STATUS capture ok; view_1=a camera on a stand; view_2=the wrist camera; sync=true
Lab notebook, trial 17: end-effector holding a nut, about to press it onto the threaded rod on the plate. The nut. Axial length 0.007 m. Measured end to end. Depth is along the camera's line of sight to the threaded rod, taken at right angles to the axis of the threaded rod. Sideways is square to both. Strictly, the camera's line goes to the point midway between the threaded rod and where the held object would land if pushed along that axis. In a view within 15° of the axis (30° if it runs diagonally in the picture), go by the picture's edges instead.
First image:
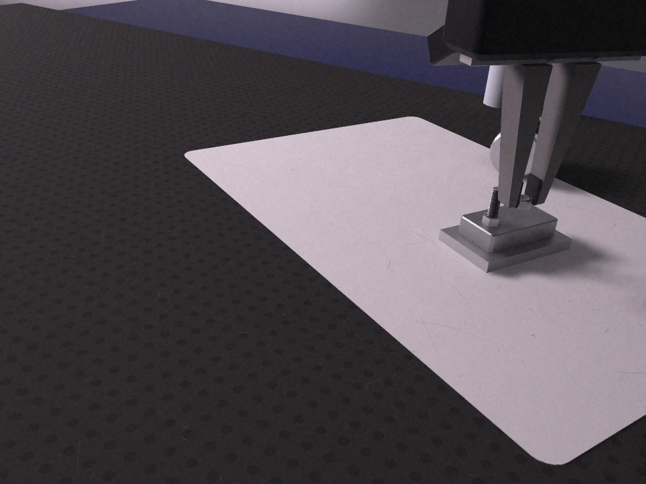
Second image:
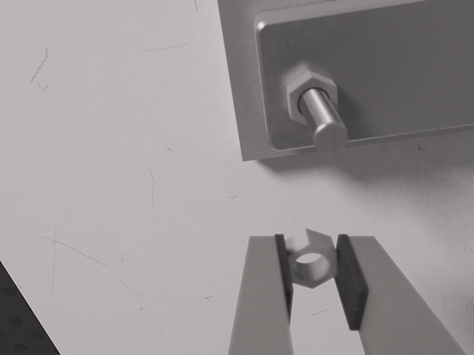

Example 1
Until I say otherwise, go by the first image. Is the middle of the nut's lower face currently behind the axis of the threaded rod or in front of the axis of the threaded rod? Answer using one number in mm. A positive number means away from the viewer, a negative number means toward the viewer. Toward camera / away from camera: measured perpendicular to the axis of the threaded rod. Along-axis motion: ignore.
-26
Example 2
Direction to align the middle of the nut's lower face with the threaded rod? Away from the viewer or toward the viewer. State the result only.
Away
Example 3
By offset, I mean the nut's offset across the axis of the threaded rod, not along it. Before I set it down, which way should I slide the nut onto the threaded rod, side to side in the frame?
Left
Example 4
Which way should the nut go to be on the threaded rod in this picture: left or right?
left
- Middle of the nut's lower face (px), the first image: (520, 206)
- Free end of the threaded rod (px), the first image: (498, 188)
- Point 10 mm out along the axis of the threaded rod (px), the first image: (500, 176)
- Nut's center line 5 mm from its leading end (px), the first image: (522, 200)
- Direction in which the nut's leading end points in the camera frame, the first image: [-0.06, 0.87, 0.48]
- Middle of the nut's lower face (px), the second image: (306, 249)
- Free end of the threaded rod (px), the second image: (331, 138)
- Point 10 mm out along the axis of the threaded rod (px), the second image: (341, 159)
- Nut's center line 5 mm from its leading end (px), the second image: (309, 262)
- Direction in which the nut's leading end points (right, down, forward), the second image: [-0.02, -0.50, 0.86]
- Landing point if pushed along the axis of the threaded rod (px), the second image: (306, 249)
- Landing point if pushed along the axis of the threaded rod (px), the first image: (520, 206)
